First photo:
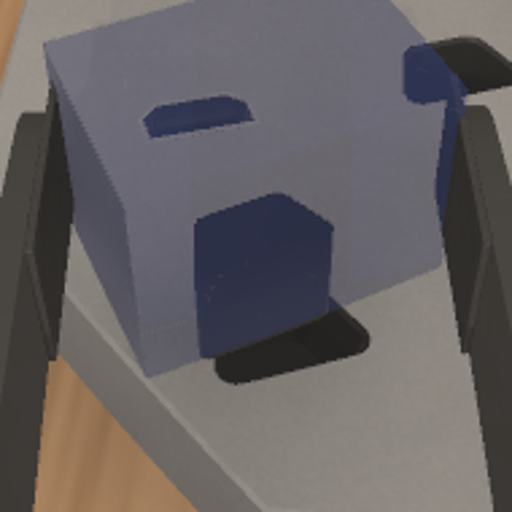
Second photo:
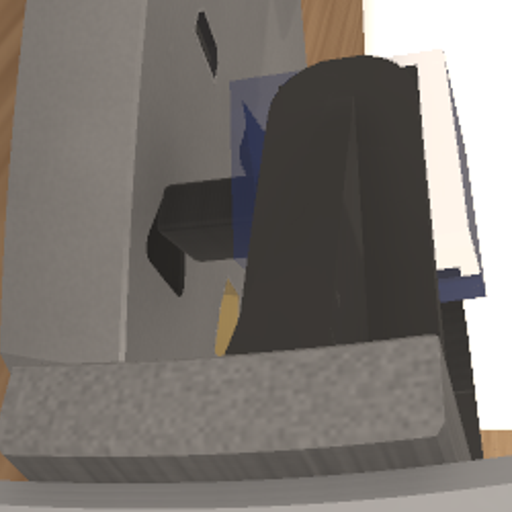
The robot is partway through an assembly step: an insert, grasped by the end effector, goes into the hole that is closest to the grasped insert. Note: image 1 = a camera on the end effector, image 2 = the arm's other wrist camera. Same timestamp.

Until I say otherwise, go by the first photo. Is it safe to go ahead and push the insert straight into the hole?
No. Tilt the insert's back end 9° right and 3° towards the camera, pivoting on its tip. Turn it 5° clockwise, as seen from its back end. Shift the insert 4.0 mm right. Then guide it straight in.

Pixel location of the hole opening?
[284, 331]

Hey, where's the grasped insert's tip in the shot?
[253, 315]

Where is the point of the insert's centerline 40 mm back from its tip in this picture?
[250, 70]

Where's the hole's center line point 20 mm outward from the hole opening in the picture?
[314, 240]

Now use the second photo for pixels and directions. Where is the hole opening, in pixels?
[170, 244]

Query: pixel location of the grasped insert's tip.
[177, 221]

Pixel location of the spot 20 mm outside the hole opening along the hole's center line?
[309, 253]

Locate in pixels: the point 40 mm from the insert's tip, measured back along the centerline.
[464, 184]

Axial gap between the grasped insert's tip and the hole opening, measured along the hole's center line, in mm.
1.7 mm

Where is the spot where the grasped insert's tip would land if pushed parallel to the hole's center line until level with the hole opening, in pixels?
[166, 220]

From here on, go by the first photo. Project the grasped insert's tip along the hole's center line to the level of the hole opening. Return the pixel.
[251, 322]
